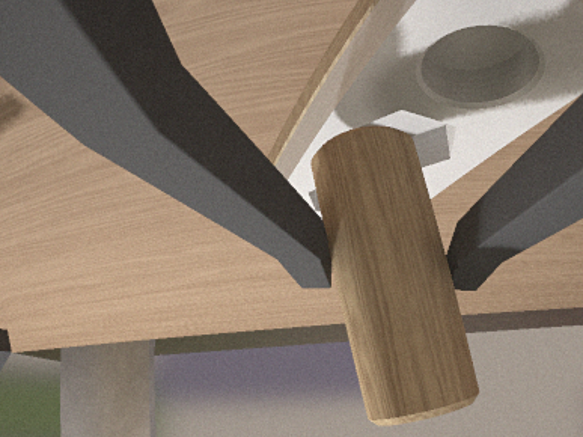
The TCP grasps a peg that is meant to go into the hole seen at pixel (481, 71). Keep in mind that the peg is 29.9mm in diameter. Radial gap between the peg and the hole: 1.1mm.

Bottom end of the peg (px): (361, 149)
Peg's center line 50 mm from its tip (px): (402, 318)
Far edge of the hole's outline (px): (479, 106)
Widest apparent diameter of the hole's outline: 119 px
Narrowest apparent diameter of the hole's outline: 76 px
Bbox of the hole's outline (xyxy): [421, 29, 539, 105]
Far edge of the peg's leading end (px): (367, 167)
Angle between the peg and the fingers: 97.7°

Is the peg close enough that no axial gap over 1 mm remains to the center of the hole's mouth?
No
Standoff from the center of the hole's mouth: 12 mm
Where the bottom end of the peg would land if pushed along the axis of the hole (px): (359, 115)

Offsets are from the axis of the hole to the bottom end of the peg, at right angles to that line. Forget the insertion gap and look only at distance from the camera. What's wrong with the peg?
Too far from the camera.

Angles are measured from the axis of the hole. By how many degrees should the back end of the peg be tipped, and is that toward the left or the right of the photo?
9.1°, toward the left.

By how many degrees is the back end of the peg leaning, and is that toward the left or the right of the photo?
9.1°, toward the right.

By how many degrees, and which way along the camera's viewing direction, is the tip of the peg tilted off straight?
6.8° toward the camera
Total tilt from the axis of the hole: 11.3°
